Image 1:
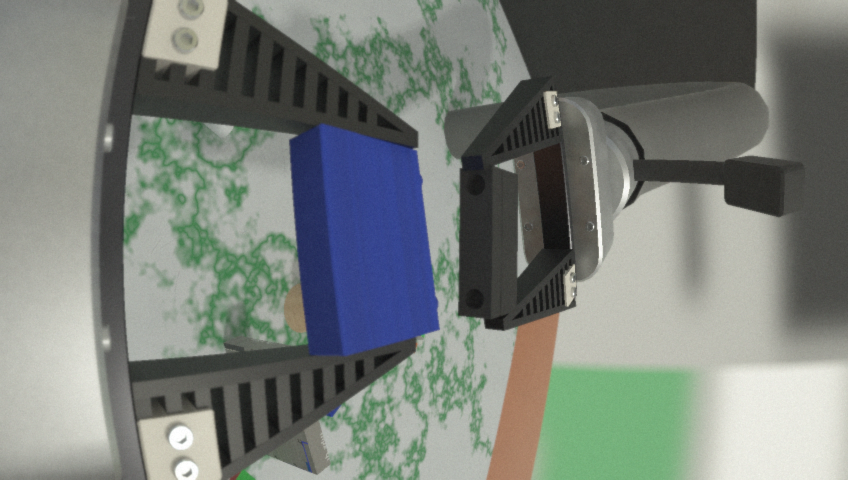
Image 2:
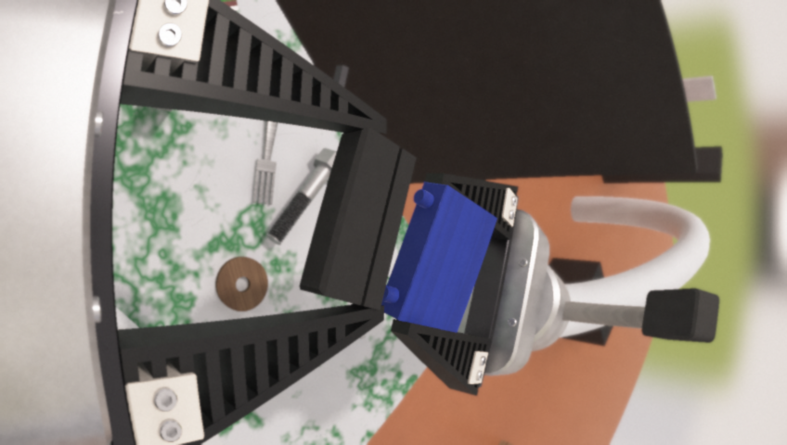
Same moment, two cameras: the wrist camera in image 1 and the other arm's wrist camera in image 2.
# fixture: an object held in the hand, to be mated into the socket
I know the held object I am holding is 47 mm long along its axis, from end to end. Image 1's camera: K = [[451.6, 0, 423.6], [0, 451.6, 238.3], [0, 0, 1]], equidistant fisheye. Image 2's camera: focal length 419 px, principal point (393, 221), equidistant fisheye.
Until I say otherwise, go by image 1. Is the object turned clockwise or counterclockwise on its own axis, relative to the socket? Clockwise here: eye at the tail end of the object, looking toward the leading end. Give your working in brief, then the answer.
Across its leading end, its midline runs from (414, 173) to (432, 312)
Matched to the socket, that would run from (424, 171) to (422, 312)
So it's rolled about 9° counterclockwise
So: counterclockwise
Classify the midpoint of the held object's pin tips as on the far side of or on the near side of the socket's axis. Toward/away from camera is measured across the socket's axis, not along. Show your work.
Image 1: leading end at (423, 241), socket at (475, 242)
Image 2: leading end at (401, 244), socket at (385, 230)
Let g be the gap along the axis, d the offset away from image 1's camera, and s the offset downward in image 1
s ≈ 0.1 mm
In image 1 it looks 16.5 mm out along the axis: 0.47 g + 0.88 d = 16.5
In image 2 it looks 7.7 mm out along the axis: 0.74 g - 0.65 d - 0.17 s = 7.7
Solving: g = 18.3 mm, d = 9.0 mm
So: far side
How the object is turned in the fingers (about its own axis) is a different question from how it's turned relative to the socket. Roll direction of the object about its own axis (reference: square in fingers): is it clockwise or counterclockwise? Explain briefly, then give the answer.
Across its leading end, its midline runs from (414, 173) to (432, 312)
Square in the fingers, that would run from (424, 171) to (422, 312)
So it's rolled about 9° counterclockwise
So: counterclockwise
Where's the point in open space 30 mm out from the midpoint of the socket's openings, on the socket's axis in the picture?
(426, 241)
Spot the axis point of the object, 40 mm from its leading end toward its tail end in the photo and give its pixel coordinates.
(332, 240)
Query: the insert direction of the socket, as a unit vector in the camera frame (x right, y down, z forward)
[0.56, 0.01, 0.83]
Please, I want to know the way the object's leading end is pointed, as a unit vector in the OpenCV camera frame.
[0.56, 0.01, 0.83]
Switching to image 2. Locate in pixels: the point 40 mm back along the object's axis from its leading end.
(459, 268)
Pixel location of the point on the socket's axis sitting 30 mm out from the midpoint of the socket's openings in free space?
(438, 253)
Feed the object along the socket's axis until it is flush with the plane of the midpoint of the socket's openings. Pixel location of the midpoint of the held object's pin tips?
(367, 229)
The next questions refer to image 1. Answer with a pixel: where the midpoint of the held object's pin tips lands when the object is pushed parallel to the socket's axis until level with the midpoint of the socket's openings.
(452, 242)
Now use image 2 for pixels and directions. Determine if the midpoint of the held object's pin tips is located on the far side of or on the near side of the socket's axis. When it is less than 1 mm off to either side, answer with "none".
far side
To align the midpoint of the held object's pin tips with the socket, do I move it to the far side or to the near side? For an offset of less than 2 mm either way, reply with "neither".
near side
